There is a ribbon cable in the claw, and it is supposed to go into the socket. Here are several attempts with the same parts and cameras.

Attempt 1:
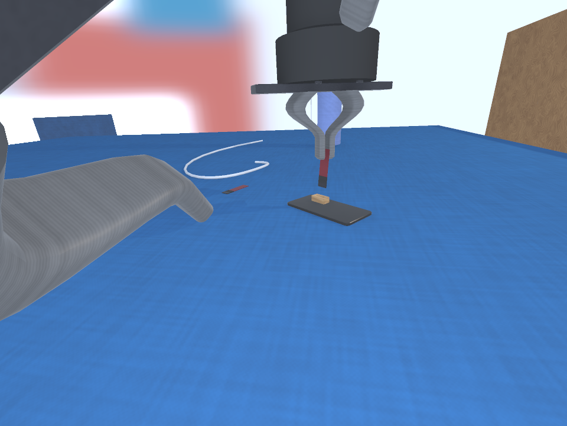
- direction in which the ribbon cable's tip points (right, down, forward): [-0.04, 0.93, 0.37]
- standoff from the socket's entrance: 9 mm

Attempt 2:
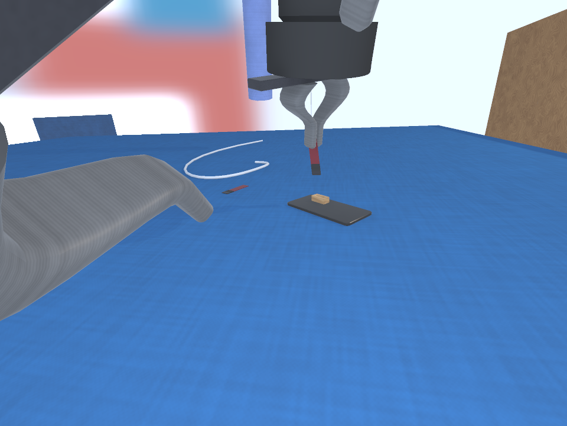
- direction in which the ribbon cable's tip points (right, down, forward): [0.15, 0.93, 0.32]
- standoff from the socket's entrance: 19 mm
